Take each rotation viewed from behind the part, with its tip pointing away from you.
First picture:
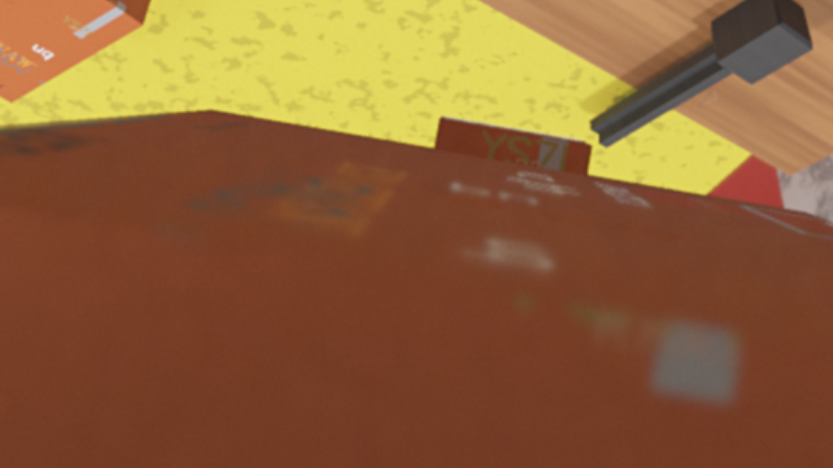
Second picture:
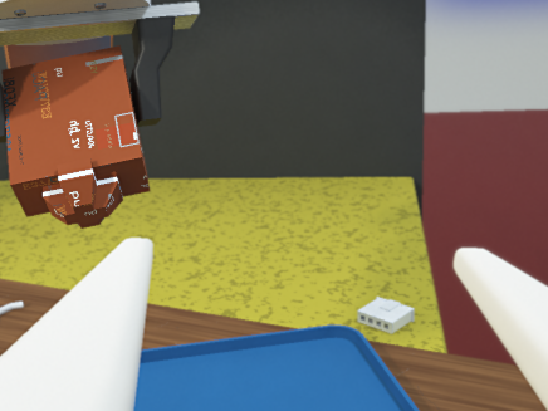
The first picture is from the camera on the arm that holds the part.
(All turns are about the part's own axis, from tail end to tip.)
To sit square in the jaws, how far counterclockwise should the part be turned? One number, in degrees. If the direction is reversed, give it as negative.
9.8
